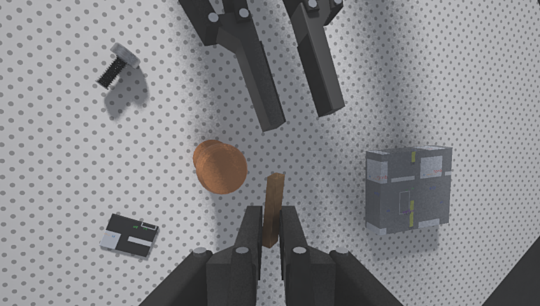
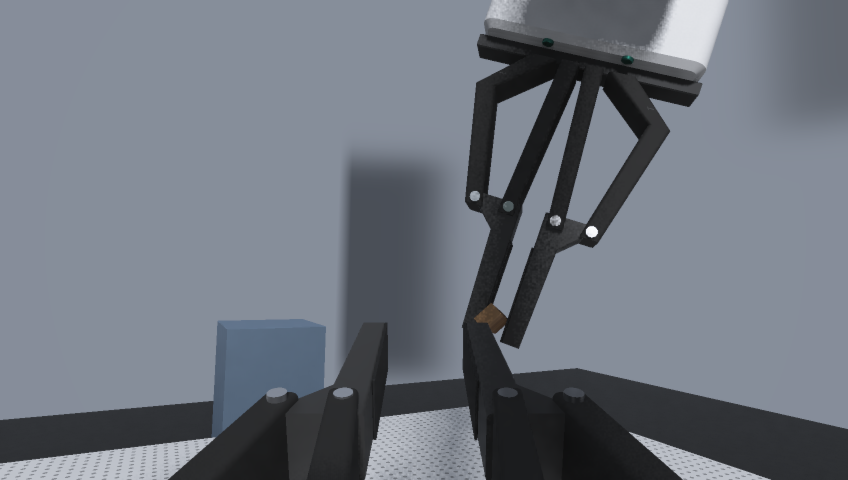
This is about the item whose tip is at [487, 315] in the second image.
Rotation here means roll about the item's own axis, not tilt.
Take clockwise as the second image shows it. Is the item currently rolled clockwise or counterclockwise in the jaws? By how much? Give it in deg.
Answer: clockwise, 29 deg
